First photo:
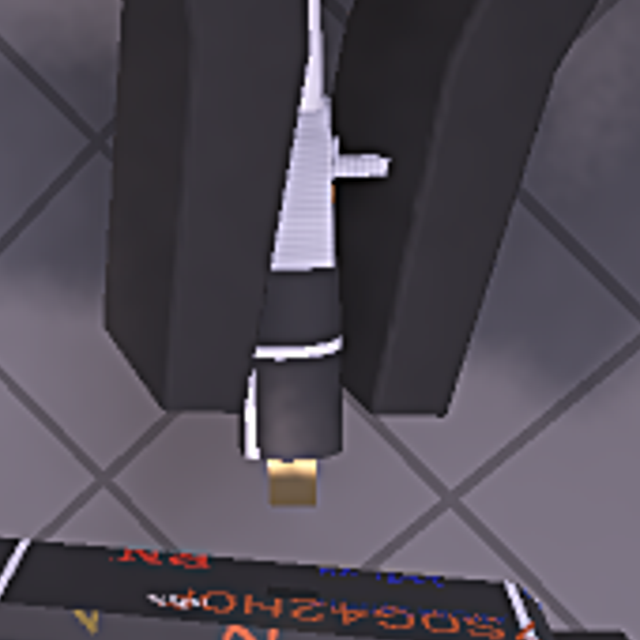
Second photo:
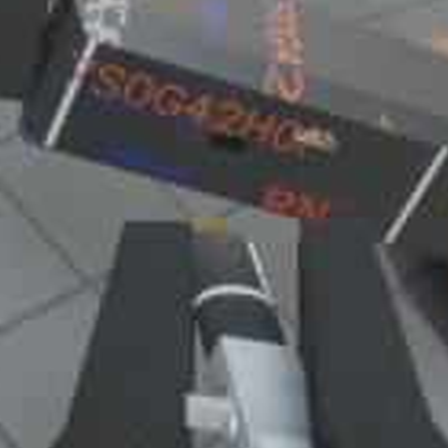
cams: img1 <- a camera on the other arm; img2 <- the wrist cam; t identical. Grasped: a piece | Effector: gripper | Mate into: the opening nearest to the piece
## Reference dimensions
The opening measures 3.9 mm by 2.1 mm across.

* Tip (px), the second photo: x=207, y=222
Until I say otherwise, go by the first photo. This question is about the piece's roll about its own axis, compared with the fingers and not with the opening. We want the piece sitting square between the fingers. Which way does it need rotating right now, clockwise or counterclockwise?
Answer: It needs rotating counterclockwise, by 22°.
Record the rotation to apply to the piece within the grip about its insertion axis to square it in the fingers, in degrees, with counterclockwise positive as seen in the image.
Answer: +22°
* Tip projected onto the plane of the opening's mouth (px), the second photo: x=206, y=188
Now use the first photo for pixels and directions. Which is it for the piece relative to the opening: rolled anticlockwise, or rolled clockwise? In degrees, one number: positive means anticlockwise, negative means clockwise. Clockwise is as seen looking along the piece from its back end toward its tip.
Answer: 0
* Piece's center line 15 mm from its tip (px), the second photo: x=238, y=323
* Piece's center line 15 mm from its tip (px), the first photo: x=286, y=323
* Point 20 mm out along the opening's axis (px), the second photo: x=237, y=285
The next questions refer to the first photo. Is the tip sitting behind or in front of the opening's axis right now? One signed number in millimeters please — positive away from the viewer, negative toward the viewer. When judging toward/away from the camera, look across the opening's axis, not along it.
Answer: +6.3
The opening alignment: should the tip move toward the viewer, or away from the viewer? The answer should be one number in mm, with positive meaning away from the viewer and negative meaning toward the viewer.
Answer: -6.3
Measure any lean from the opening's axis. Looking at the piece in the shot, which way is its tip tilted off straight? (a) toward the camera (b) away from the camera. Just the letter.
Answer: b
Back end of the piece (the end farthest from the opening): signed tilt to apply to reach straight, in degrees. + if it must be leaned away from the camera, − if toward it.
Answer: 8°
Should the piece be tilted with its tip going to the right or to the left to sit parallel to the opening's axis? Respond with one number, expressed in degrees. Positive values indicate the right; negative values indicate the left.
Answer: -6
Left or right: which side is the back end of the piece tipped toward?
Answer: Left
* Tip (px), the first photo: x=293, y=501
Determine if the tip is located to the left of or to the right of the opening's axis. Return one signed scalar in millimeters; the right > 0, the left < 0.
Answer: -0.4
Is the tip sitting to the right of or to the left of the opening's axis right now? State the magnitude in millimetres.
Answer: 0.4 mm left
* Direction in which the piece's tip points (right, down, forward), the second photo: [-0.23, -0.40, 0.88]
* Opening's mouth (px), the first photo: x=292, y=593
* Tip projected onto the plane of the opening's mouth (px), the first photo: x=288, y=563
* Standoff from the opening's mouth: 5.3 mm
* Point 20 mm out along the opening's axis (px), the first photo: x=311, y=335
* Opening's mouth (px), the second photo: x=226, y=142
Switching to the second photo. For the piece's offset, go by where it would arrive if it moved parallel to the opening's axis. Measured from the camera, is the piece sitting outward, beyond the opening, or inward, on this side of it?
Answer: Outward
